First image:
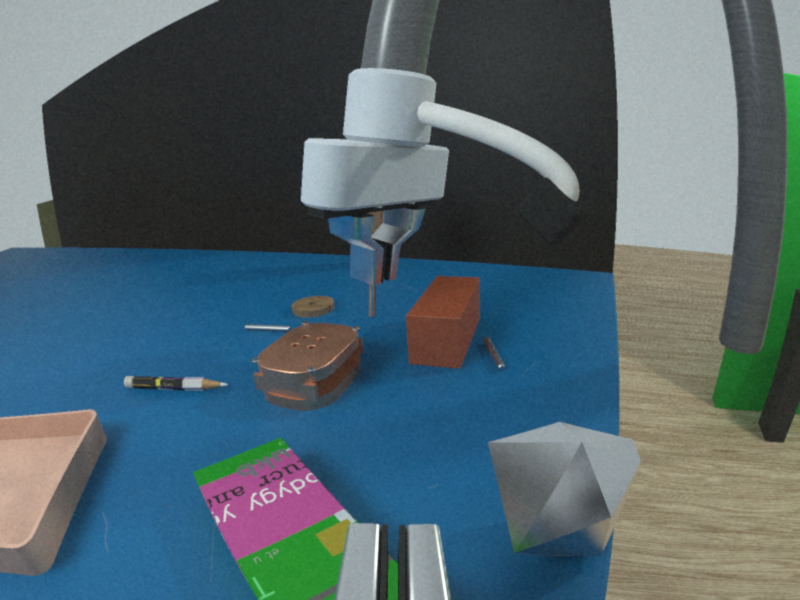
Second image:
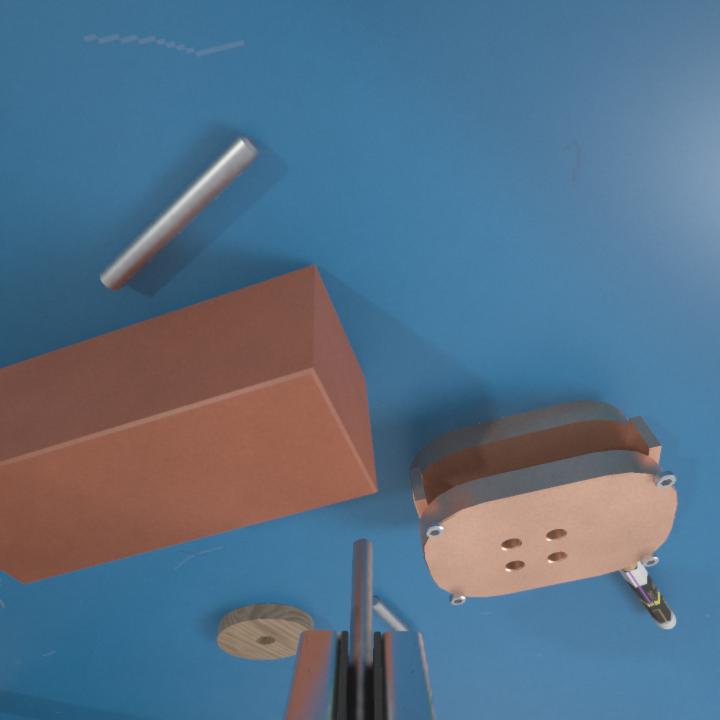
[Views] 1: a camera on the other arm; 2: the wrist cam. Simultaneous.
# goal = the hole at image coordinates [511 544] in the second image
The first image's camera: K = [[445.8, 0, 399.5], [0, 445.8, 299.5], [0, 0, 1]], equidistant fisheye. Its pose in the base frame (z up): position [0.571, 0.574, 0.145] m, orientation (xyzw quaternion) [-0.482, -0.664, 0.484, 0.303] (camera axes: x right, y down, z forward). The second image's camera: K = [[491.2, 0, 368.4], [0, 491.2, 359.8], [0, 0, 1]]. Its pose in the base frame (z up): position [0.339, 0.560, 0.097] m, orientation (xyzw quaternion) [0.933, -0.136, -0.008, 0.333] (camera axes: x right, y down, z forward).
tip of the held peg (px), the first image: (372, 316)
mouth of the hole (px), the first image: (321, 338)
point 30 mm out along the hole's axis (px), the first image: (314, 295)
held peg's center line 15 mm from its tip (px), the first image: (372, 296)
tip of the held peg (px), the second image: (362, 542)
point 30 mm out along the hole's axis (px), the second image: (550, 664)
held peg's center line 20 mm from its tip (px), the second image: (361, 621)
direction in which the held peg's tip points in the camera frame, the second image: [0.00, -0.58, 0.81]
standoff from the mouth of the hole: 0.0020 m
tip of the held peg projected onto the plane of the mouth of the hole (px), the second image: (362, 535)
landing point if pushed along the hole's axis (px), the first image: (372, 319)
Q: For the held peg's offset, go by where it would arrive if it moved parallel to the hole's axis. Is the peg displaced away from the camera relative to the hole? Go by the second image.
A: No
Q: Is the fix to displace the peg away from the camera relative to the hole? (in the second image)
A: Yes
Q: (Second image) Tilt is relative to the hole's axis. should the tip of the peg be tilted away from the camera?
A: no
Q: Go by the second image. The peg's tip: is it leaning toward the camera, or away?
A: away
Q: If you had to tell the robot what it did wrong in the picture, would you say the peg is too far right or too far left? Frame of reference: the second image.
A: I'd say it's too far left.
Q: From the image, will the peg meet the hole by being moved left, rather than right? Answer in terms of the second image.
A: No
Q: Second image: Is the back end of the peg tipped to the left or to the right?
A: left
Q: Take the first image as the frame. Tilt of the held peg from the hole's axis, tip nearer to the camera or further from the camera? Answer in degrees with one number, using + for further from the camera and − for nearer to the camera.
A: -1
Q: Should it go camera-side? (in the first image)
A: Yes.
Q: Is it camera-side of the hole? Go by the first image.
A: No.
